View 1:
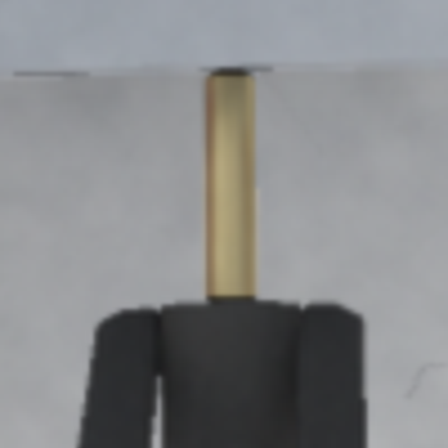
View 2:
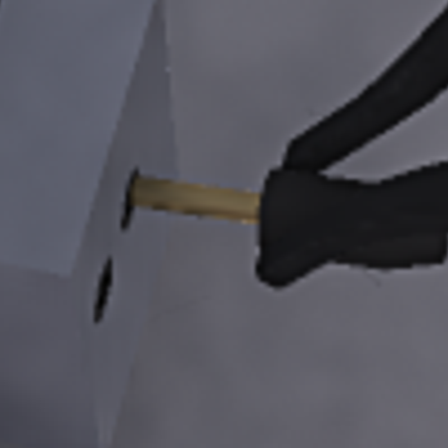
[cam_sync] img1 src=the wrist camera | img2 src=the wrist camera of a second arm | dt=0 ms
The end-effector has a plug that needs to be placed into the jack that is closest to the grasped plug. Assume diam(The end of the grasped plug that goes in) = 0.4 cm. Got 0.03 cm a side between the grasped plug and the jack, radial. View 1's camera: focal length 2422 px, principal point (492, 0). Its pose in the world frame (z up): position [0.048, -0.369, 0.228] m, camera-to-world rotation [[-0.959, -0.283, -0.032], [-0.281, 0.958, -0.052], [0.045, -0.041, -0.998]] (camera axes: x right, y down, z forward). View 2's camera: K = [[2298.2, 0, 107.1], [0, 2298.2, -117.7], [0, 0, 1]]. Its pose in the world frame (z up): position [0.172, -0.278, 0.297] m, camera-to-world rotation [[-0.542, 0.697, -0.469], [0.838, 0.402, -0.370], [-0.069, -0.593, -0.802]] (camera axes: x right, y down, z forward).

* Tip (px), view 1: (229, 72)
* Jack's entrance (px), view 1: (230, 68)
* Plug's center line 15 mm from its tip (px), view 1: (230, 265)
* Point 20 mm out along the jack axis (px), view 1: (235, 322)
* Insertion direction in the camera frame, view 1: [-0.02, -1.00, 0.04]
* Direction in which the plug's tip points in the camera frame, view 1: [-0.02, -0.98, 0.17]
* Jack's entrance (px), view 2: (130, 199)
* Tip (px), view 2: (132, 190)
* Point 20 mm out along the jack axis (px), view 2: (283, 231)
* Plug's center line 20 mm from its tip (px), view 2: (283, 212)
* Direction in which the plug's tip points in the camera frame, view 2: [-0.94, -0.09, 0.32]
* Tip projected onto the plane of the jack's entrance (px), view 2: (129, 190)
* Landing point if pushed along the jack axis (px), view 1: (229, 67)

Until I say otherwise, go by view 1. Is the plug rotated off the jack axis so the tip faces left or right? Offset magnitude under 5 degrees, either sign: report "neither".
neither

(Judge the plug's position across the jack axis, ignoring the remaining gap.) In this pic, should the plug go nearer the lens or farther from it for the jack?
Farther

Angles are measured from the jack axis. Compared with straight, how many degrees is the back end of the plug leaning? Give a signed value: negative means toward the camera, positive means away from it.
-8°

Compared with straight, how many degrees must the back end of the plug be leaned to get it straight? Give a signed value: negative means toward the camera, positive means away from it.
+8°

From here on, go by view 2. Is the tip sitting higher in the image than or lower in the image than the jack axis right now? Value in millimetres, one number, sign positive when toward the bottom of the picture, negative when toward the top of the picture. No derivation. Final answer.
-1.1

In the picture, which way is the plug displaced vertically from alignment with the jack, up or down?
Up
